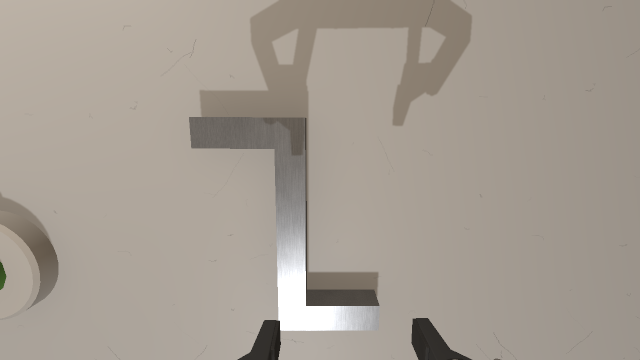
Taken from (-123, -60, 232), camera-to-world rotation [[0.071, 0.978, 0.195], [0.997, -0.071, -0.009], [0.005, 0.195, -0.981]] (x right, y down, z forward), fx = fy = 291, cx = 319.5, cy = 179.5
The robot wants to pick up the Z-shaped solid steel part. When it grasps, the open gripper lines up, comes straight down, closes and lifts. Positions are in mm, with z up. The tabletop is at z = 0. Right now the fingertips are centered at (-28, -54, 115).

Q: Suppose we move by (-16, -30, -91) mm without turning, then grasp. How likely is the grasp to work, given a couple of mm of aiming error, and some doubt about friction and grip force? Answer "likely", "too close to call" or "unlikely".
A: too close to call

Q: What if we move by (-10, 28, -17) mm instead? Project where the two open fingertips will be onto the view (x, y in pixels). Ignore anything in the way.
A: (337, 286) and (455, 285)

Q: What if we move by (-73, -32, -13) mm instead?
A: (198, 174) and (331, 172)
